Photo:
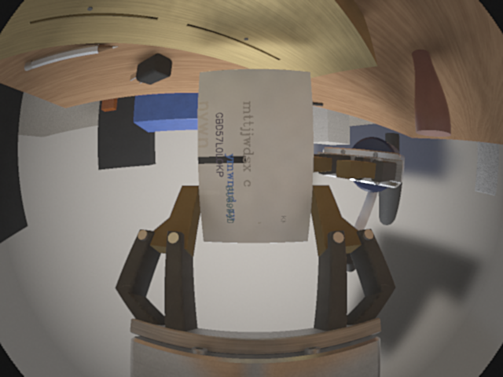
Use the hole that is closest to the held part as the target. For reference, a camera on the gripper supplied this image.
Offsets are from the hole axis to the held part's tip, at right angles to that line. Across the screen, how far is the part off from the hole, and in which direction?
7 mm to the right
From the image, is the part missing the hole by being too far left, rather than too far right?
No
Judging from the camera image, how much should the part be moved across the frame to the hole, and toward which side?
7 mm toward the left
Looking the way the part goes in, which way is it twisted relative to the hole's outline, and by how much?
Counterclockwise, 42°
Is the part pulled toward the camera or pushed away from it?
pushed
